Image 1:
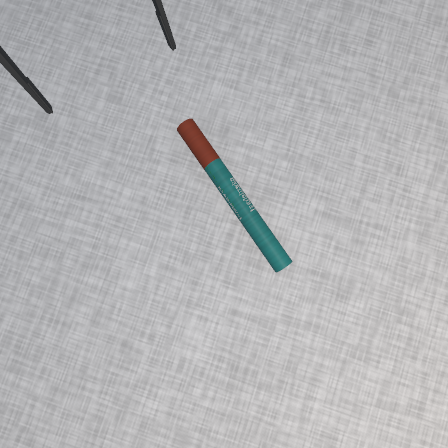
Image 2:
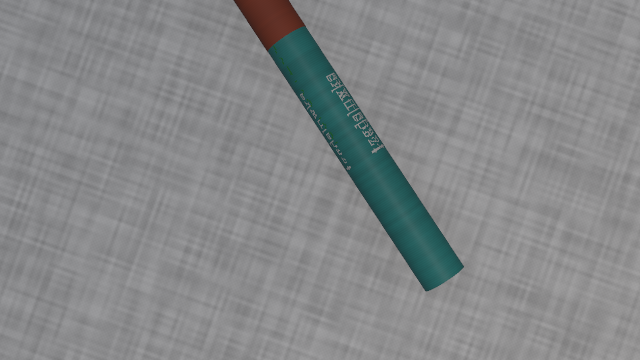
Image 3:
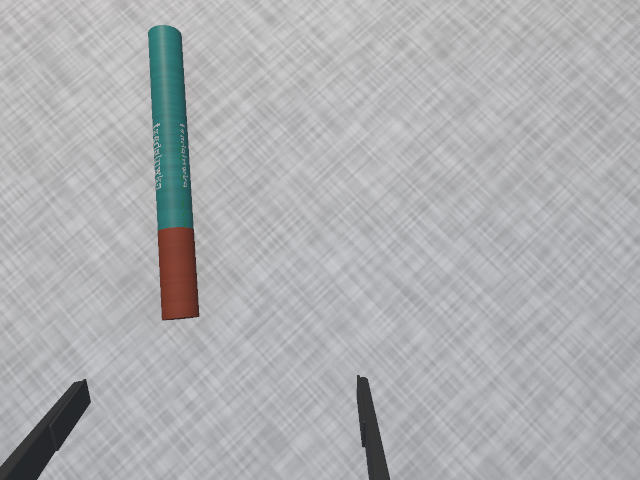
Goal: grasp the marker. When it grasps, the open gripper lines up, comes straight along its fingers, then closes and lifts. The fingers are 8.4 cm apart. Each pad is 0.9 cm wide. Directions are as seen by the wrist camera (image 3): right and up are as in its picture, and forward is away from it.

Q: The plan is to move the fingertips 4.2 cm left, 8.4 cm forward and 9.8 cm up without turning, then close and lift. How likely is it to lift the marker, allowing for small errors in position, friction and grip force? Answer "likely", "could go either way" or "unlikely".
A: likely

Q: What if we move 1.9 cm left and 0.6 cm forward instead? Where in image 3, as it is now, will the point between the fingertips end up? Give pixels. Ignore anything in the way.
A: (167, 382)

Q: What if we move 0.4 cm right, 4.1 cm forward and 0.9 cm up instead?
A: (253, 333)

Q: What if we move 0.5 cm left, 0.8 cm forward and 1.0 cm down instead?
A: (211, 411)
